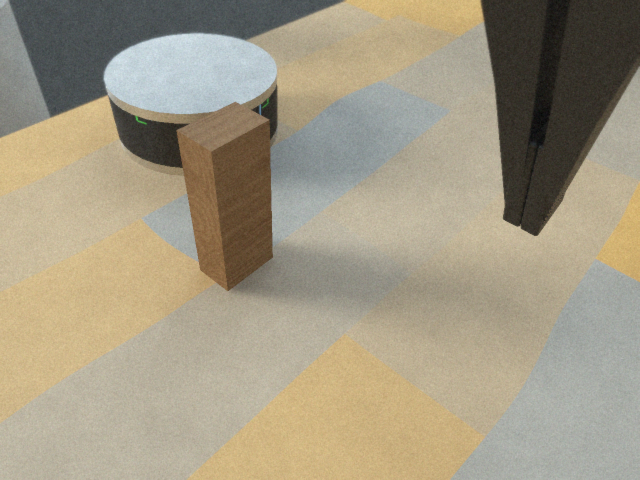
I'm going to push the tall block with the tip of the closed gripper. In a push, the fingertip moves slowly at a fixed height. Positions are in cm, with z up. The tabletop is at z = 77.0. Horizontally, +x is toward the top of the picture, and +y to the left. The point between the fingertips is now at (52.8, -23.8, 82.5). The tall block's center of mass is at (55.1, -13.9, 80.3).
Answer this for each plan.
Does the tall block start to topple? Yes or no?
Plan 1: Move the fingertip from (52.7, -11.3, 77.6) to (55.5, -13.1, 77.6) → No
